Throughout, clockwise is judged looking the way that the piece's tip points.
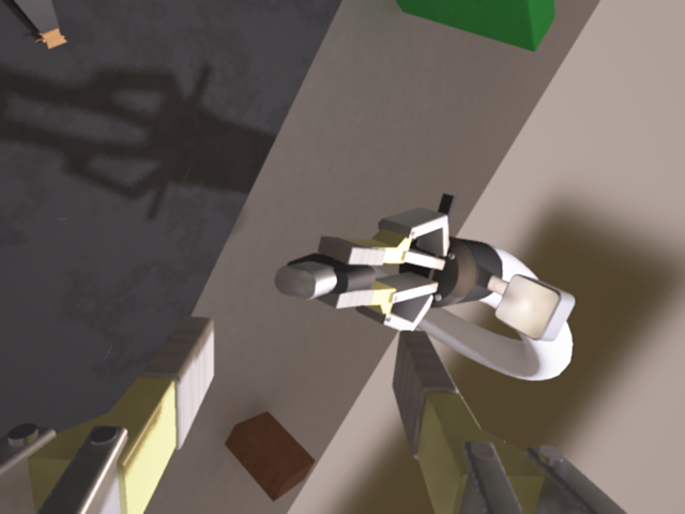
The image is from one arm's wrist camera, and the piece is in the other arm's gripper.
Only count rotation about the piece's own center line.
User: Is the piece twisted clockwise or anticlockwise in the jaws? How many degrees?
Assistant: clockwise, 6°
